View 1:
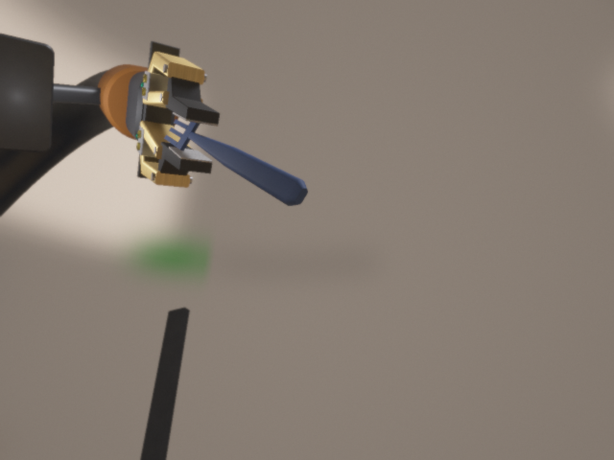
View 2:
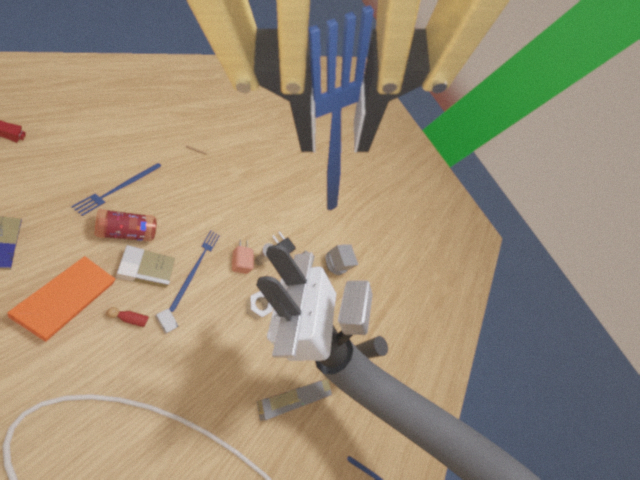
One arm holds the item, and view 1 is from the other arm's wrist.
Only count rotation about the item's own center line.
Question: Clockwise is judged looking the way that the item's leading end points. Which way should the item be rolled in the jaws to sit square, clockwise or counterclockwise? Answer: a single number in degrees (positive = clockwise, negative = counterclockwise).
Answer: 24
